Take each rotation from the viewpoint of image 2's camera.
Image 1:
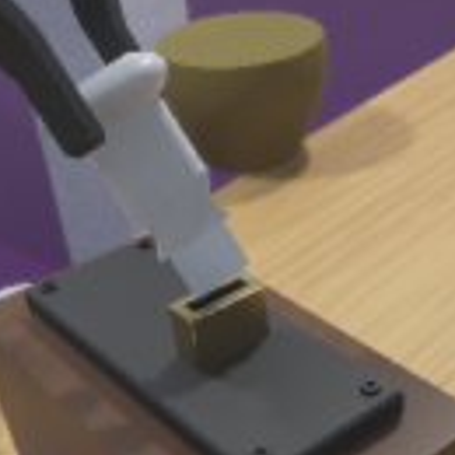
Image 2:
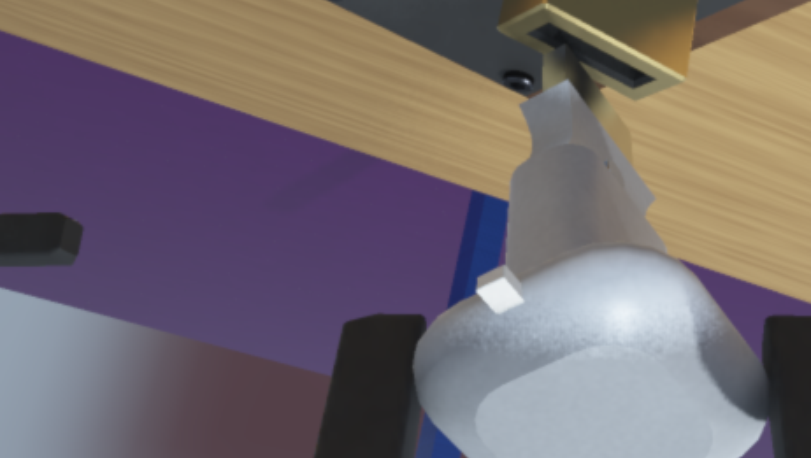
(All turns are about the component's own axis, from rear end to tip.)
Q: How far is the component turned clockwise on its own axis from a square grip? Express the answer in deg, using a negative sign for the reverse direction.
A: -31.3
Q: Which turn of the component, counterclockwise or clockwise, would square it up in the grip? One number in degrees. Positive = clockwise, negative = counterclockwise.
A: 31.3
